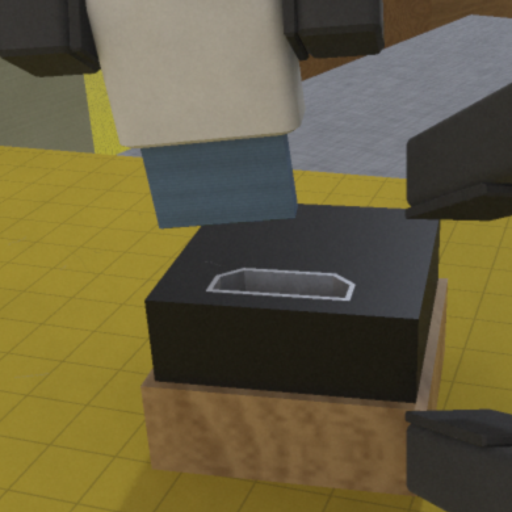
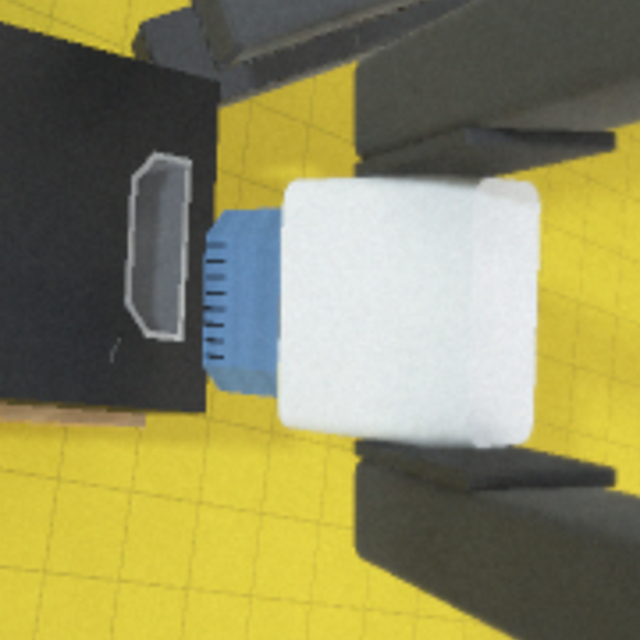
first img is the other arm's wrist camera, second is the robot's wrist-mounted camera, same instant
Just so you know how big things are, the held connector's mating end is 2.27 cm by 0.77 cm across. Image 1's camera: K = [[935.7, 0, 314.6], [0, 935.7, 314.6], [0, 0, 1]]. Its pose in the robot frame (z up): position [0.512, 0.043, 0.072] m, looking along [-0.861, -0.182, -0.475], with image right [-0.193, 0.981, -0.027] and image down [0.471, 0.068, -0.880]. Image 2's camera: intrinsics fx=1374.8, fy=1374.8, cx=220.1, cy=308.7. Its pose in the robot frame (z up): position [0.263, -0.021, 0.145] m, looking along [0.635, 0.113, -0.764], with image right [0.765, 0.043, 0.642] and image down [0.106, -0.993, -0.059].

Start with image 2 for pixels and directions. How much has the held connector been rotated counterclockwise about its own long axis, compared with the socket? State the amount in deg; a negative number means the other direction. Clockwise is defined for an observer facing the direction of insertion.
6
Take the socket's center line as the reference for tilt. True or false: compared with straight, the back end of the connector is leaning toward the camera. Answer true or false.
false
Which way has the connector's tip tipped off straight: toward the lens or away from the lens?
Toward the lens, by 3°.
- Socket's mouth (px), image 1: (283, 283)
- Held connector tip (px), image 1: (230, 214)
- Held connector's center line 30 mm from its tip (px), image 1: (195, 33)
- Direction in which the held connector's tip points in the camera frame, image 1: [0.13, 0.85, 0.52]
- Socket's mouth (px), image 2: (158, 245)
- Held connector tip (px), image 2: (225, 300)
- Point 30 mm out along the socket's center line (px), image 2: (315, 220)
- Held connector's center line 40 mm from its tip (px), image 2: (489, 312)
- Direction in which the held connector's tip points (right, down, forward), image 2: [-0.69, -0.04, 0.73]
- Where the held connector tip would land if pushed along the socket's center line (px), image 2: (162, 306)
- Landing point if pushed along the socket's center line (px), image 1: (235, 283)
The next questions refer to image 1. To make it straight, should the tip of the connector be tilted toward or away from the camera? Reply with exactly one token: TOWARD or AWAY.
TOWARD
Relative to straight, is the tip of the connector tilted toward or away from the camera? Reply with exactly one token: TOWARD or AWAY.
AWAY
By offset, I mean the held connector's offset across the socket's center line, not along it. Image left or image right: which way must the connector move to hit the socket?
Image right
